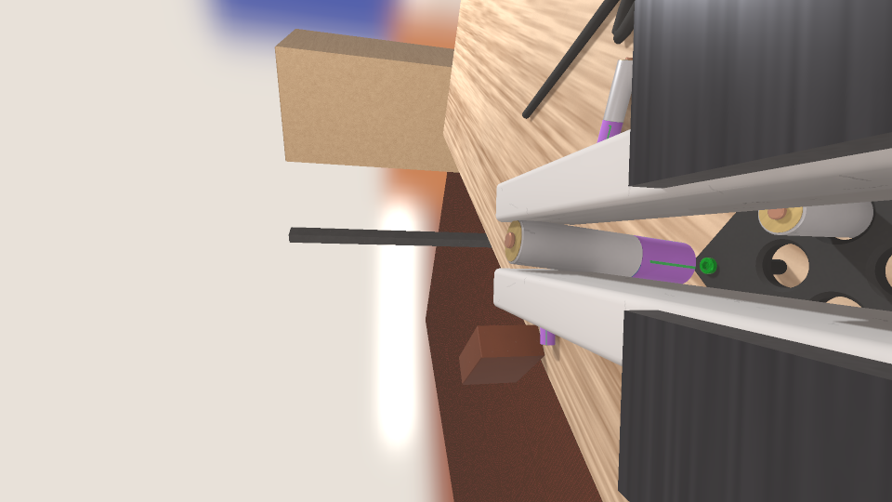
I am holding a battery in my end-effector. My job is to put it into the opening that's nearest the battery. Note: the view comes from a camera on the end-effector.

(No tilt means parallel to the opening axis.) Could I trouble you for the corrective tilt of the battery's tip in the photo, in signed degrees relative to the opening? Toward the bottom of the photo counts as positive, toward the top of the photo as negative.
-6°

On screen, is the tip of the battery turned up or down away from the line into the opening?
down
